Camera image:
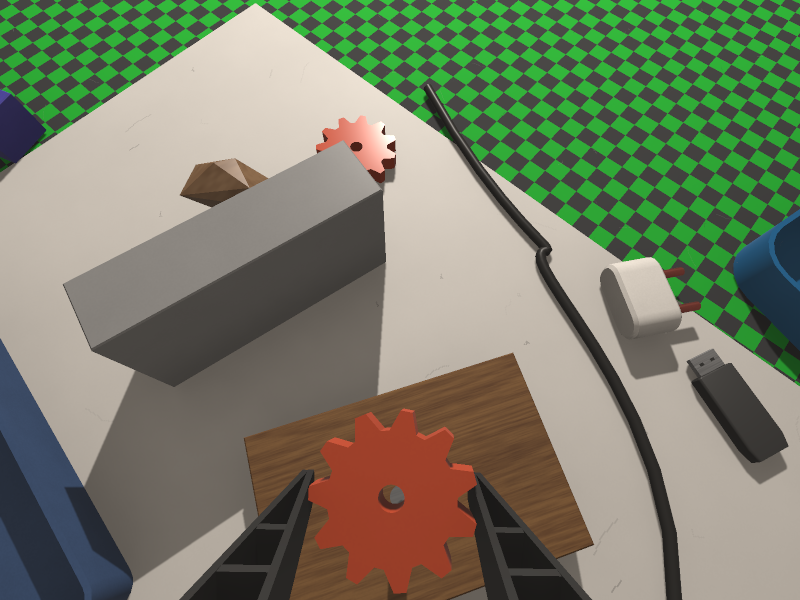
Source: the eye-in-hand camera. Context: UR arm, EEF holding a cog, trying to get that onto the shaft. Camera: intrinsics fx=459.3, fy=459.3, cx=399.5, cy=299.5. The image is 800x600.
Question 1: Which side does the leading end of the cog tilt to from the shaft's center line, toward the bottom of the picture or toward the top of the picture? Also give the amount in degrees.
12° up

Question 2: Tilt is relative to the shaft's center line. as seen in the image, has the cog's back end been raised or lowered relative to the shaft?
it's been lowered.
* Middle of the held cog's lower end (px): (395, 490)

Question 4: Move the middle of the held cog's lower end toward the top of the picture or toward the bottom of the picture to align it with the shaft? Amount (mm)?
2 mm down
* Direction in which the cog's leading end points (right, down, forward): [0.10, 0.18, 0.98]
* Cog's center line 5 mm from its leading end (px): (393, 494)
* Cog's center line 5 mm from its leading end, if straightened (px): (394, 490)
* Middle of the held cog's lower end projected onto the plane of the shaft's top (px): (395, 490)
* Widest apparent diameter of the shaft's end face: 24 px
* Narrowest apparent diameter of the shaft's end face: 22 px
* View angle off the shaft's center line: 1°

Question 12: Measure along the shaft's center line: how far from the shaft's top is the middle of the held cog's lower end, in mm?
Hard to tell from nearly end-on: about 7 to 24 mm. A look from the side would settle it.

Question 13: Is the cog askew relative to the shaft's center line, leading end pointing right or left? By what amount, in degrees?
6° right
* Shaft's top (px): (400, 496)
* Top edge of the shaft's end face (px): (400, 485)
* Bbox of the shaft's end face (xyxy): [390, 485, 411, 509]
